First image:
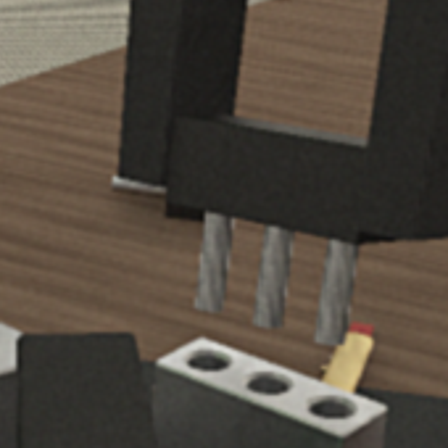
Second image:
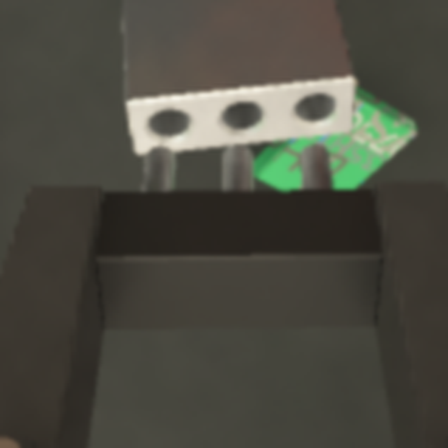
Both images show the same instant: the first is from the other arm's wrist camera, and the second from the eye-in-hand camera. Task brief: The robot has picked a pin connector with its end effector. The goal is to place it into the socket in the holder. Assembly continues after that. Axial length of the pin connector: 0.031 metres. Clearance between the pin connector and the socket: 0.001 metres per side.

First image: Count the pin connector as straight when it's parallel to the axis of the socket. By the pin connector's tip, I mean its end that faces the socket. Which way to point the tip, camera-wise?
Away from the camera.

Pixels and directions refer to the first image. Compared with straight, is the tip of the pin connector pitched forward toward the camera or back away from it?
The tip is pitched forward toward the camera.

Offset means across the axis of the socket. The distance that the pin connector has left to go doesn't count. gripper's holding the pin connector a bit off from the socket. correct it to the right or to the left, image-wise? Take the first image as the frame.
to the right

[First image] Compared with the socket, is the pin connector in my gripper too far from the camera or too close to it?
It's too far from the camera.

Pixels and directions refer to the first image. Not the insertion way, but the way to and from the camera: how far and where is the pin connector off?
2.1 mm too far from the camera

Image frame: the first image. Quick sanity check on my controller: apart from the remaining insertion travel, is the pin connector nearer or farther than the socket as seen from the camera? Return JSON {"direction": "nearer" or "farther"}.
{"direction": "farther"}

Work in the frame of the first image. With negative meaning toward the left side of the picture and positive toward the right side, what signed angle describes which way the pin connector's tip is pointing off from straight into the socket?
-3.7°

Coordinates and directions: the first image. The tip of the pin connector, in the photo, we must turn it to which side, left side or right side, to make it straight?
right

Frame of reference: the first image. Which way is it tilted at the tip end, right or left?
left
